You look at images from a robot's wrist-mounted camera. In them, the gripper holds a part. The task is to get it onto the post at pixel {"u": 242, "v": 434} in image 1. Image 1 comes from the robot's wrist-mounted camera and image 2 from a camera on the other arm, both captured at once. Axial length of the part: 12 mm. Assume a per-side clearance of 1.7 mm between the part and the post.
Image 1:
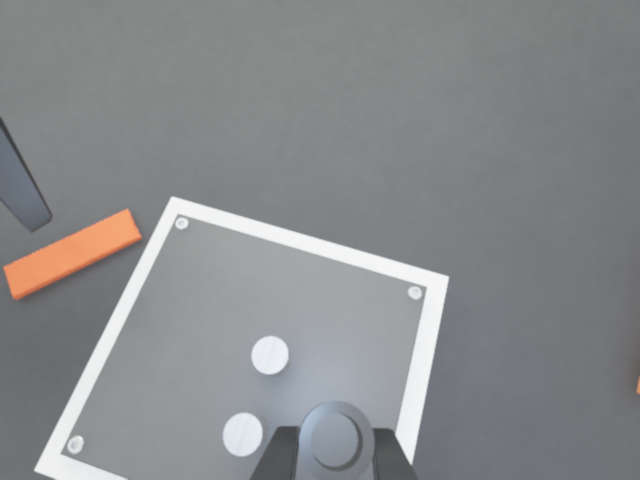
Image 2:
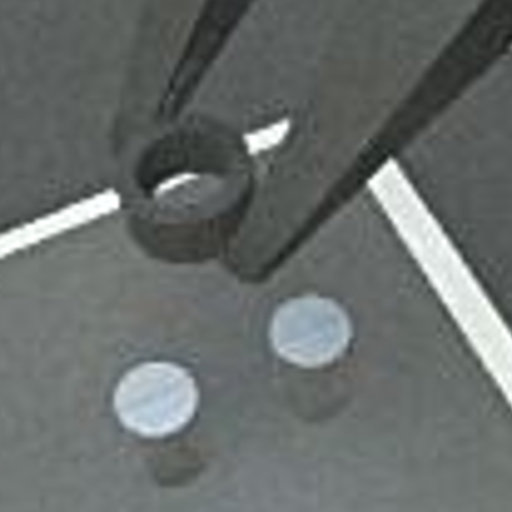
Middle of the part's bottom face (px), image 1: [333, 439]
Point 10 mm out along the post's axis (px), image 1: [237, 436]
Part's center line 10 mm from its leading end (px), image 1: [336, 441]
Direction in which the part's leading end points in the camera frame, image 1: [-0.06, 0.38, 0.92]
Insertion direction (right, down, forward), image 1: [-0.01, 0.37, 0.93]
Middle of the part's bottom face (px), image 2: [192, 209]
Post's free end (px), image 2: [309, 330]
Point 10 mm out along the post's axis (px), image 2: [307, 299]
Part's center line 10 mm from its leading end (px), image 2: [184, 175]
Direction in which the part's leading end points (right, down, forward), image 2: [0.01, 0.61, 0.79]
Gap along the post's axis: 2.2 mm
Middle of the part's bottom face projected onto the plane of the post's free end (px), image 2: [194, 216]
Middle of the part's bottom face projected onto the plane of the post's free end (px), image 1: [333, 438]
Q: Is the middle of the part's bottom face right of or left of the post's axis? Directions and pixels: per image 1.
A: Right
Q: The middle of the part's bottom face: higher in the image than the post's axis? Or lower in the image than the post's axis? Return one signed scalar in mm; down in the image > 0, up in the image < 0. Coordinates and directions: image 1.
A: +1.4
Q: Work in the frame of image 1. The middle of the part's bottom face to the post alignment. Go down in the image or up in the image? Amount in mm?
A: Up, 1.4 mm
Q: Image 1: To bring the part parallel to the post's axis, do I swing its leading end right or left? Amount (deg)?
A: Right, 3°
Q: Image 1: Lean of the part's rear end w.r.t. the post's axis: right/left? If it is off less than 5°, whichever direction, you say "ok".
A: ok
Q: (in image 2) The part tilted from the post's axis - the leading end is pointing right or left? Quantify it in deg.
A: Right, 2°
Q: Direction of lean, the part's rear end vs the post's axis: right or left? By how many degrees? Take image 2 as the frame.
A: Left, 2°
